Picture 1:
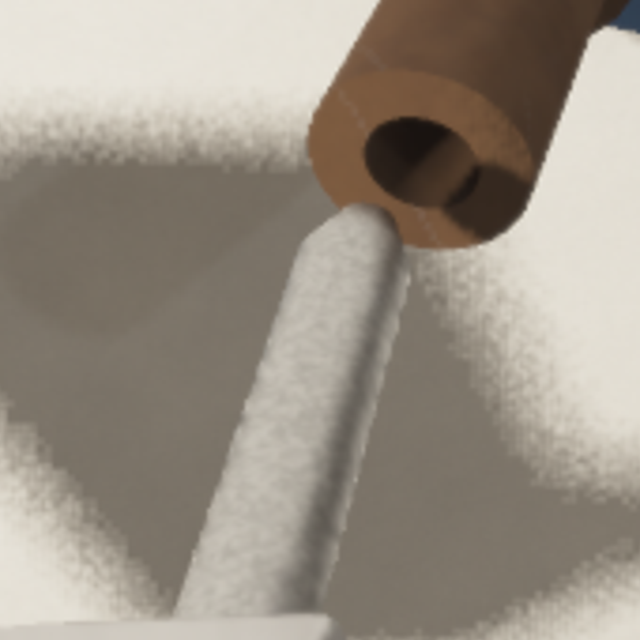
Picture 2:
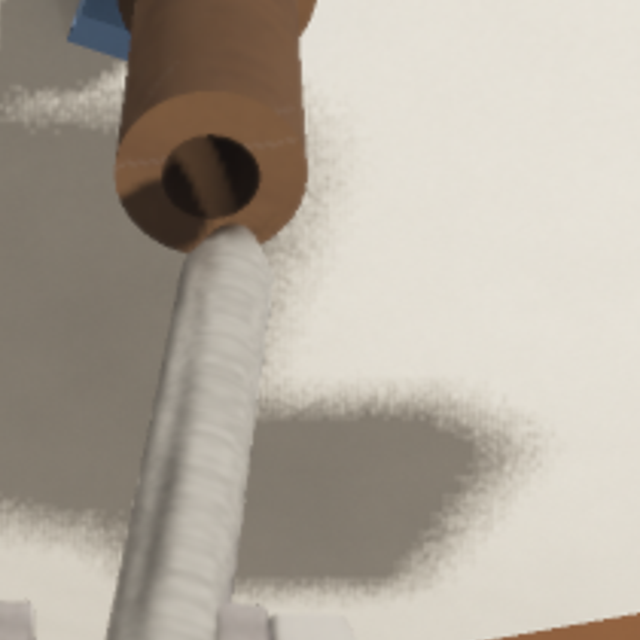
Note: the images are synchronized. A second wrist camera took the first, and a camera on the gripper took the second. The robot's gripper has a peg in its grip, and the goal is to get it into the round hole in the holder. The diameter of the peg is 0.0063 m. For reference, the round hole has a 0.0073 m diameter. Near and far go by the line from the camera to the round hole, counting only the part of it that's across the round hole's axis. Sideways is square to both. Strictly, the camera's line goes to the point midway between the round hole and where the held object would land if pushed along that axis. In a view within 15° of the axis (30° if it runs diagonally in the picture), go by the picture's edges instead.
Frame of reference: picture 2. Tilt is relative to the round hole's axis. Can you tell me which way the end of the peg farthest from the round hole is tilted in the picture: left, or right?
Left

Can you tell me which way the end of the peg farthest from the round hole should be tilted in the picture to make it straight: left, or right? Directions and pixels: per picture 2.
Right

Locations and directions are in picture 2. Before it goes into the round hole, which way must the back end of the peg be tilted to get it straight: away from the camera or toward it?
The back end must be tilted 3.1° toward the camera.

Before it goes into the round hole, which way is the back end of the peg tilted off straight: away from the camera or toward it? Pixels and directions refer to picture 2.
The back end is tilted 3.1° away from the camera.

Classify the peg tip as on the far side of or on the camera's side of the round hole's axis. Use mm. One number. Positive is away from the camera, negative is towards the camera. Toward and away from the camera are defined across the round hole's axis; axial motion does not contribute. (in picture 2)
-0.4

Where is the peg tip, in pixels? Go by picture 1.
x=368, y=222

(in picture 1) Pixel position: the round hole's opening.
x=421, y=163

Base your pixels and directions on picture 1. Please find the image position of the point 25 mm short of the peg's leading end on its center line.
x=264, y=562

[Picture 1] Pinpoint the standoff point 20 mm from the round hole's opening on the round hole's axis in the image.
x=325, y=370

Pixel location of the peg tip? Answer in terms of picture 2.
x=233, y=242

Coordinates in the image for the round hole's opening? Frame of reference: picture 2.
x=210, y=177

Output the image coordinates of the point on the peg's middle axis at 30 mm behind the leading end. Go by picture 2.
x=173, y=595

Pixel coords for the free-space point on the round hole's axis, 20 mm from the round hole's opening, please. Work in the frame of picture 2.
x=205, y=356

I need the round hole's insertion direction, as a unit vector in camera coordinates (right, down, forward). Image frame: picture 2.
[0.05, -0.71, 0.70]

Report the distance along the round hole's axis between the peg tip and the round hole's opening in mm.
8.5 mm

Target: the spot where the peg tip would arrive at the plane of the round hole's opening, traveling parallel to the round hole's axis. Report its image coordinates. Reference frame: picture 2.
x=233, y=173

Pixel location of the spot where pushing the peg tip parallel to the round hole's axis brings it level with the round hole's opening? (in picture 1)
x=406, y=143

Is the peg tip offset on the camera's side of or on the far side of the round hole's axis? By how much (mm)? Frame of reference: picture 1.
Camera's side, 1.1 mm

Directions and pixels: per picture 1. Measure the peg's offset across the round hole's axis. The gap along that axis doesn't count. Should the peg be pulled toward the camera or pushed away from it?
pushed
